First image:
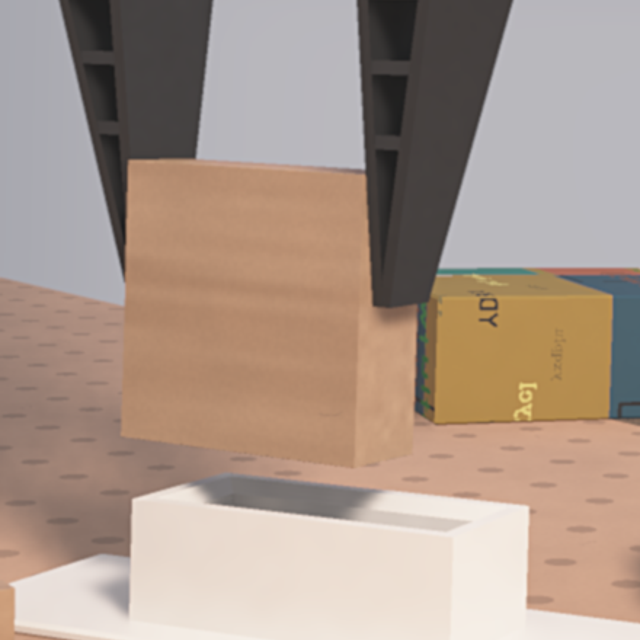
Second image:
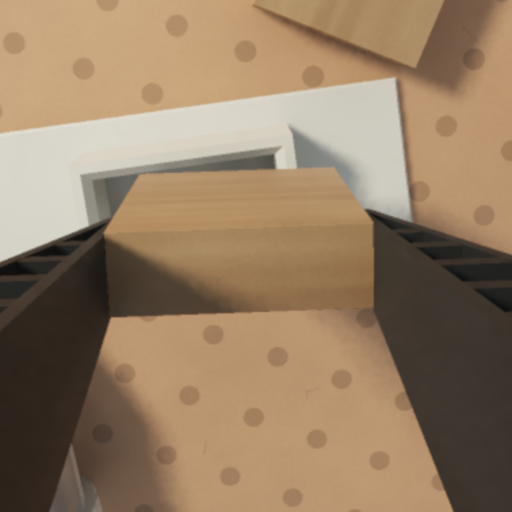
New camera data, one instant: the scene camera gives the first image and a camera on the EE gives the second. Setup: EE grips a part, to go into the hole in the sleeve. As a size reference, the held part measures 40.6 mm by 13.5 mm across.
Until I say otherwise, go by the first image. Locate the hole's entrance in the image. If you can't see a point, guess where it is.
(332, 502)
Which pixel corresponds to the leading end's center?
(265, 445)
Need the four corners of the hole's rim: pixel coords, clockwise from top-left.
(176, 496), (233, 479), (488, 508), (440, 527)
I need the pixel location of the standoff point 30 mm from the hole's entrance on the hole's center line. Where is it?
(338, 287)
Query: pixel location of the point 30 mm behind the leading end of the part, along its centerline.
(271, 232)
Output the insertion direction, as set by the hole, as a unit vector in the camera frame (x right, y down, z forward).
[-0.03, 1.00, 0.03]
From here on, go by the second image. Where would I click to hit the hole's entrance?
(187, 199)
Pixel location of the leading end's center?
(237, 201)
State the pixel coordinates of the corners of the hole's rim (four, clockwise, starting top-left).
(90, 181), (275, 155), (284, 217), (100, 243)
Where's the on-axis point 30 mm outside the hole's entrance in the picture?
(176, 243)
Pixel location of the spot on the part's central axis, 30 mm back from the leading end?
(239, 249)
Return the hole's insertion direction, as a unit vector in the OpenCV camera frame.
[-0.01, -0.12, 0.99]
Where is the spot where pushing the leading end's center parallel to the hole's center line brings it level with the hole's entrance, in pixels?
(237, 193)
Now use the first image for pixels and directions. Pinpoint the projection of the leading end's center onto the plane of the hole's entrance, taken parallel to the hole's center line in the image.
(264, 494)
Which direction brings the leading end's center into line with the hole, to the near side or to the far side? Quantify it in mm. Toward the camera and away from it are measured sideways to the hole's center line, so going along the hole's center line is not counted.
Near side, 6.0 mm
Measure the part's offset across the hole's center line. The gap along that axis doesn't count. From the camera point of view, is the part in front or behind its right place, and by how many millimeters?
Behind, 6.0 mm
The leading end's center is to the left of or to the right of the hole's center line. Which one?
Left
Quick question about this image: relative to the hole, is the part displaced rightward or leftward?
It's displaced leftward.
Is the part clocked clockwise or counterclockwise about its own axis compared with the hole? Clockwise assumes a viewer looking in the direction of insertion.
Clockwise
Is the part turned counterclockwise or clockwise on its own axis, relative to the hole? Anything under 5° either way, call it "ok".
Clockwise
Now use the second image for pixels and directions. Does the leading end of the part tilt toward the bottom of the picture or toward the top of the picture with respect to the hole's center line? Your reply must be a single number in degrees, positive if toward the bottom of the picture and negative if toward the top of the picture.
0
